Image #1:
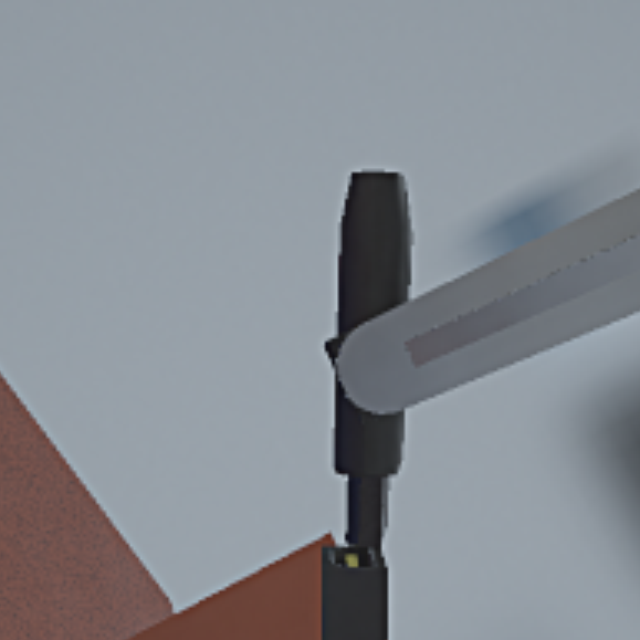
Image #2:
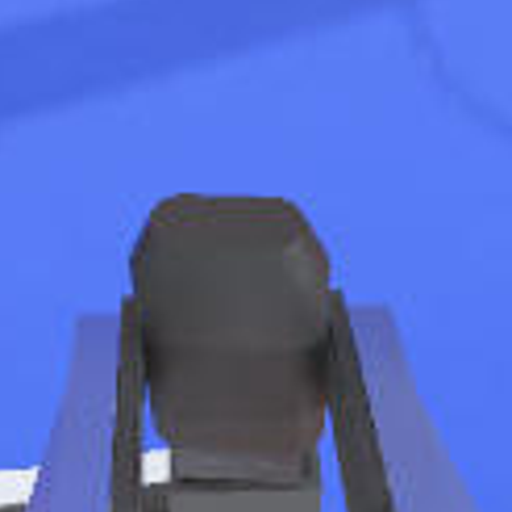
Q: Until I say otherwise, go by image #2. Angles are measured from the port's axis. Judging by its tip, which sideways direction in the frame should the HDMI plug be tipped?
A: Left

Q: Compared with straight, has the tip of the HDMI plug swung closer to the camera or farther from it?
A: farther

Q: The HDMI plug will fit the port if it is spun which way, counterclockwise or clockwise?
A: counterclockwise

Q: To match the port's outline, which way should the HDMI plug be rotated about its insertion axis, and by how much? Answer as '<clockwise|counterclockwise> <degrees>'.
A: counterclockwise 7

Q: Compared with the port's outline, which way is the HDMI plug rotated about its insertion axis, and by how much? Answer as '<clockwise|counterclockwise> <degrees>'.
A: clockwise 7

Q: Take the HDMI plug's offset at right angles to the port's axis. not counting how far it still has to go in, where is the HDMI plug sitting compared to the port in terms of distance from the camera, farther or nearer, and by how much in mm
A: nearer, 1.8 mm

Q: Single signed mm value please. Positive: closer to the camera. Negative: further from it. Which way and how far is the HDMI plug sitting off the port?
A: 1.8

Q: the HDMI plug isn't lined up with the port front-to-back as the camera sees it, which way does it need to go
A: back, away from the camera
